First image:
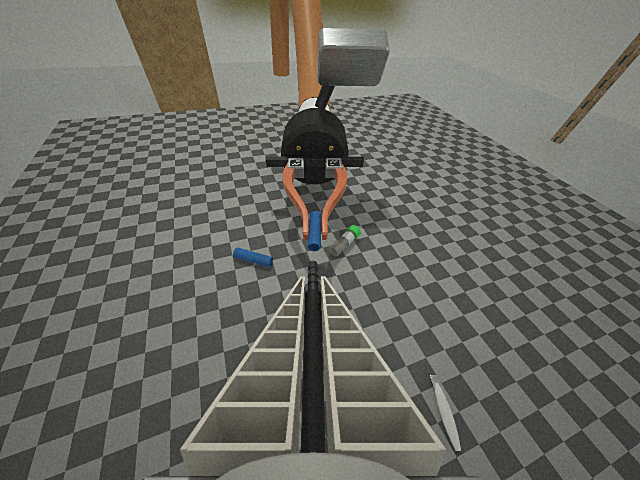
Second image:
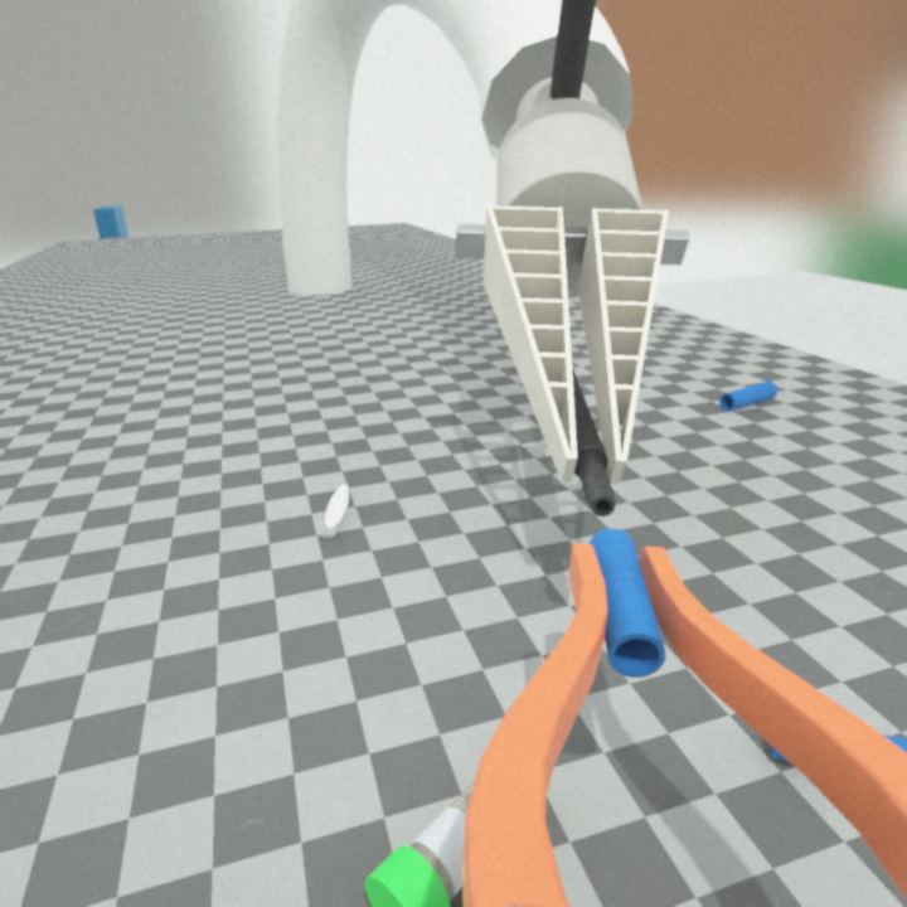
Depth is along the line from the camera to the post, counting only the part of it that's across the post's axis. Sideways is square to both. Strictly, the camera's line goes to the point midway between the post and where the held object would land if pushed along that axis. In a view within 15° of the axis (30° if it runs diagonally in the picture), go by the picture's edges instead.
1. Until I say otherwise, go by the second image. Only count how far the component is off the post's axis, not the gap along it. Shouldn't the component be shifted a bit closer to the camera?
Yes
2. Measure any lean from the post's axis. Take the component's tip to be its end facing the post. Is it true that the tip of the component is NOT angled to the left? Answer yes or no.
yes
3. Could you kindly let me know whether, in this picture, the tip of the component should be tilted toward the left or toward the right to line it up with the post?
The tip should be tilted toward the left.
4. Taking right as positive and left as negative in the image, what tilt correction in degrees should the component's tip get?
-2°
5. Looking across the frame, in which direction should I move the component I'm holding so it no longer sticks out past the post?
To the right.
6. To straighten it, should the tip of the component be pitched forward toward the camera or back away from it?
The tip should be pitched forward toward the camera.
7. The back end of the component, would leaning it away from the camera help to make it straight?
Yes
